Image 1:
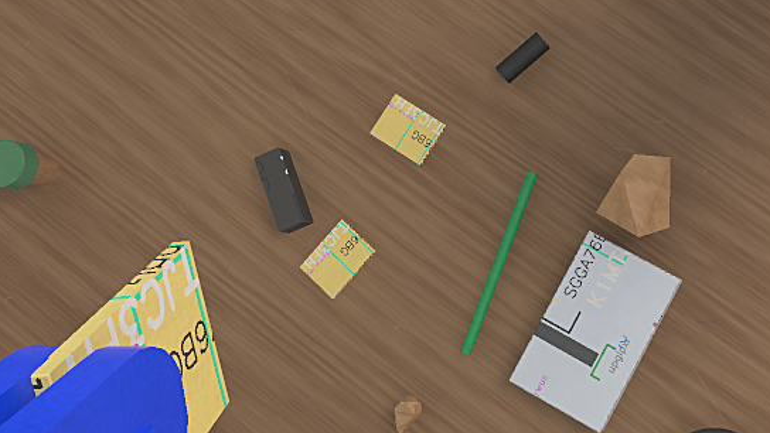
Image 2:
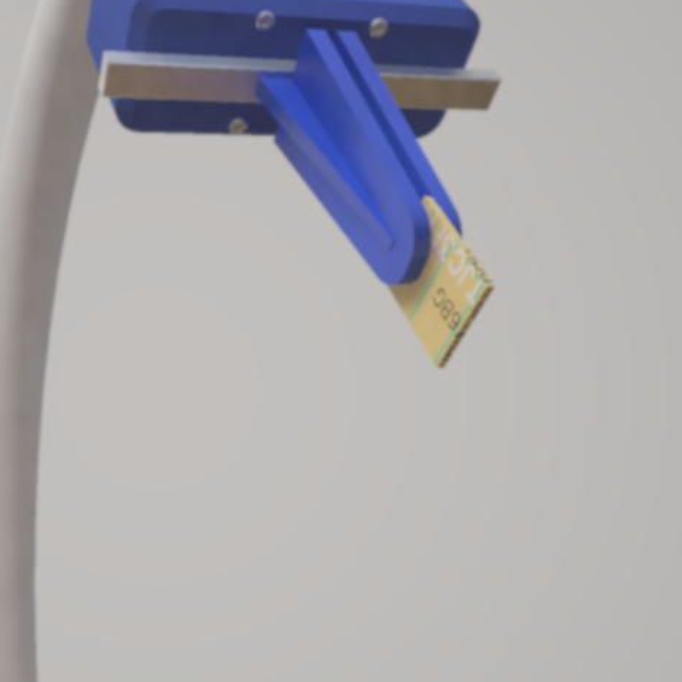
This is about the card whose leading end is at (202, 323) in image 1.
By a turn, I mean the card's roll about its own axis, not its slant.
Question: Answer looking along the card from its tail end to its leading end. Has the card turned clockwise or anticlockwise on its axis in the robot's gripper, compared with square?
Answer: Anticlockwise

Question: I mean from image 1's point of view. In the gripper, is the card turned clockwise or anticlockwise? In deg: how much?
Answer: Anticlockwise, 5°

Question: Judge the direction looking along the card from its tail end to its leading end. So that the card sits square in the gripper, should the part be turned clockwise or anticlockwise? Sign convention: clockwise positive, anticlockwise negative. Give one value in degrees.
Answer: 5
